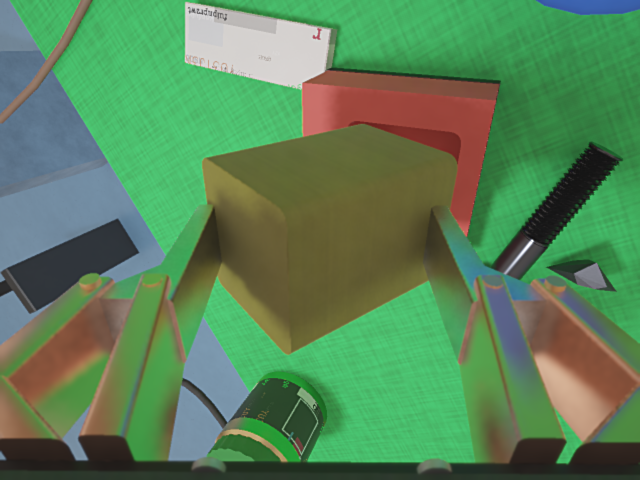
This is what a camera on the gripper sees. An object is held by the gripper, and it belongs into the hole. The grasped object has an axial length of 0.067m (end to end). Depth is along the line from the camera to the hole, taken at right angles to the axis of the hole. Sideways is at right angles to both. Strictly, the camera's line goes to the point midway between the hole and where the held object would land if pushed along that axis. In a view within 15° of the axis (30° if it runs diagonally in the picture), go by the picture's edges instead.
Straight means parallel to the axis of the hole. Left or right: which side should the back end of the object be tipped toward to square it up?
Right

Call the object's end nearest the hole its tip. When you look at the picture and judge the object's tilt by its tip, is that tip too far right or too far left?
The tip is too far right.

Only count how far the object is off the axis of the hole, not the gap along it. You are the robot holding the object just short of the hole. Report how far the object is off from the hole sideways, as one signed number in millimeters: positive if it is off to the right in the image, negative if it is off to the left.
+3.9 mm

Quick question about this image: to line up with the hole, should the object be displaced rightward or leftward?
It should be displaced leftward.

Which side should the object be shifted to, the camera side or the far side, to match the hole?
The far side, 8.1 mm.
